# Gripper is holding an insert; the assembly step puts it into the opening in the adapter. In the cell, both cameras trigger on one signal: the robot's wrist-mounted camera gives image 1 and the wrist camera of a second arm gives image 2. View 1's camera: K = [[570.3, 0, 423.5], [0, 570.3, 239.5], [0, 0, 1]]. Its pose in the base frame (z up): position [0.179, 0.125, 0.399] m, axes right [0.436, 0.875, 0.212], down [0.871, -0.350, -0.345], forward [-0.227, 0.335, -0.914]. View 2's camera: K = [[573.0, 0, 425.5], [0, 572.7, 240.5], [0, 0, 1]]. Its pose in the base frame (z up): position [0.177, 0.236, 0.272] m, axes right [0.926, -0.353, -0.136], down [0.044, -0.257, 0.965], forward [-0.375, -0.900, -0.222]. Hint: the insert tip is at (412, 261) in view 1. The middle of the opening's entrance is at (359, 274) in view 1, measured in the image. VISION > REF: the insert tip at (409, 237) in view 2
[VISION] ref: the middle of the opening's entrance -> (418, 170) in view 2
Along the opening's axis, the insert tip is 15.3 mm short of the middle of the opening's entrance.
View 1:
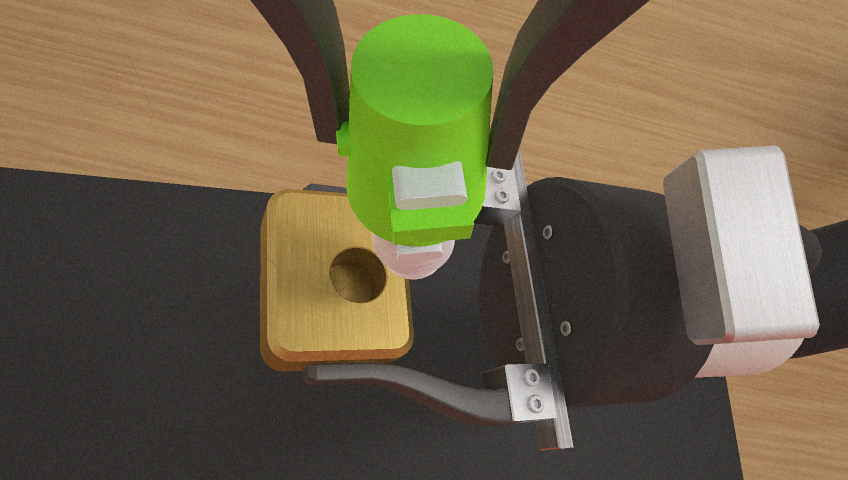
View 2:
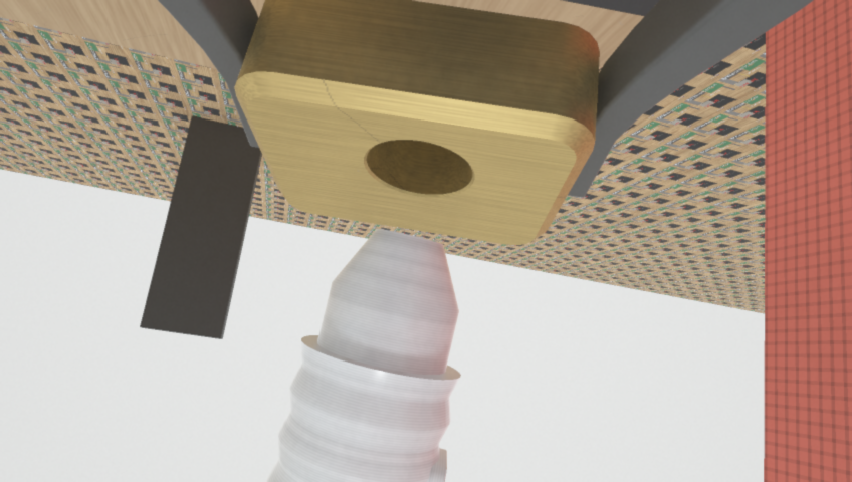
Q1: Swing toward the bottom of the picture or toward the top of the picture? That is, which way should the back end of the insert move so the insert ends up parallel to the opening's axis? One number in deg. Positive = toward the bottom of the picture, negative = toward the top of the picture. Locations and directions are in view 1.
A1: +2
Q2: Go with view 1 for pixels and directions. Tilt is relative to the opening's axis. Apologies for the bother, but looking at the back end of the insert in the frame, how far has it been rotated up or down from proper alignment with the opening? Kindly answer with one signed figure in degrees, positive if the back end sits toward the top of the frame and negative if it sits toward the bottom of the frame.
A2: +2°
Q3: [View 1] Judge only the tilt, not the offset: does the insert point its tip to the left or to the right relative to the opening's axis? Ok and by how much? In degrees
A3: Right, 19°
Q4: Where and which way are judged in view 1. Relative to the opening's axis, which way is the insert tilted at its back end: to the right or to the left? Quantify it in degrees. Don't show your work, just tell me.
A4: Left, 19°
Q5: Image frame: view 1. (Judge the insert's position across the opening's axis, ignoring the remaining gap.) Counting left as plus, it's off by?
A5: -10.5 mm
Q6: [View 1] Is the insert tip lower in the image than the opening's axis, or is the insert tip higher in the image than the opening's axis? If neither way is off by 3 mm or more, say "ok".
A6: ok
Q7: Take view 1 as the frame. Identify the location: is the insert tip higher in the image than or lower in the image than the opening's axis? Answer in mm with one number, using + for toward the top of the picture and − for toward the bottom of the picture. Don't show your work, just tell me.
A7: -0.1
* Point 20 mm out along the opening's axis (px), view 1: (380, 249)
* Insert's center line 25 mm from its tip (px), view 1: (414, 218)
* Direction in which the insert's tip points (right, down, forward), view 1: [-0.04, 0.43, 0.90]
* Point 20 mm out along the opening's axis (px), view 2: (395, 295)
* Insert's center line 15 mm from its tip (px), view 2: (382, 354)
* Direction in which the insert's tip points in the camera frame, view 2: [0.23, -0.97, 0.05]
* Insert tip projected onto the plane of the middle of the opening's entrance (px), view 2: (428, 134)
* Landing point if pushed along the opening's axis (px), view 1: (394, 279)
